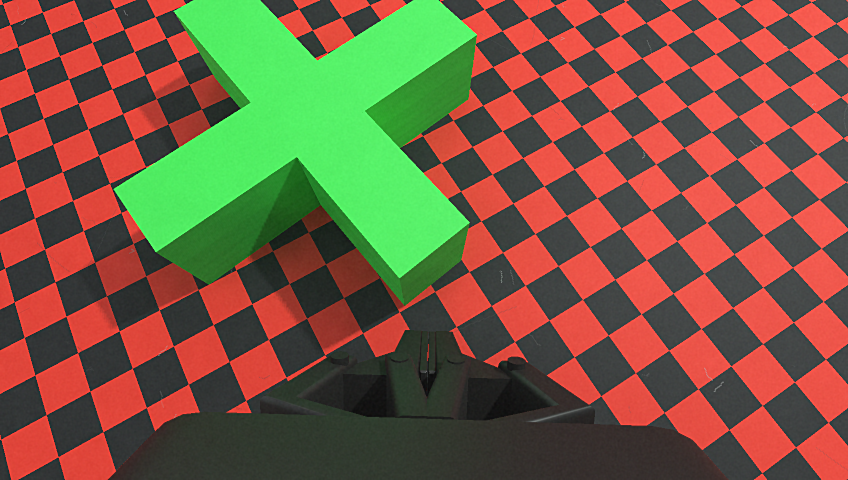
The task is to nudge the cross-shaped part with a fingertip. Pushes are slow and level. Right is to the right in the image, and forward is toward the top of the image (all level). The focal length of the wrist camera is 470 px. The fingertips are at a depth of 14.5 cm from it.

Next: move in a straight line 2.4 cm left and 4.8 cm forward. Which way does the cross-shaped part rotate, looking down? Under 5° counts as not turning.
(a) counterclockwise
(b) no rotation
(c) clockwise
b

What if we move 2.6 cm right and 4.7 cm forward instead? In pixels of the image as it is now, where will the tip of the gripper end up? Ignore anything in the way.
(504, 224)

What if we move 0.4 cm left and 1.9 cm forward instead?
(414, 304)
